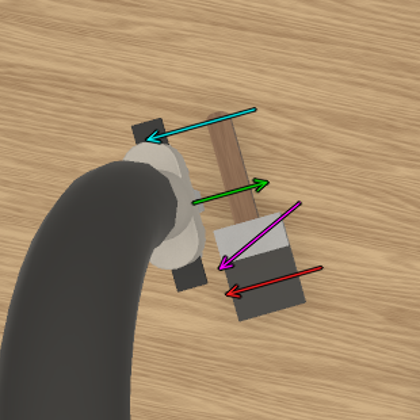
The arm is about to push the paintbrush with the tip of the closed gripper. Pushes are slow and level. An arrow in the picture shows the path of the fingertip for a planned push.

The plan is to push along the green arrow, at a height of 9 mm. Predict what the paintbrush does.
It slides, and turns clockwise by about 30° (seen from above).
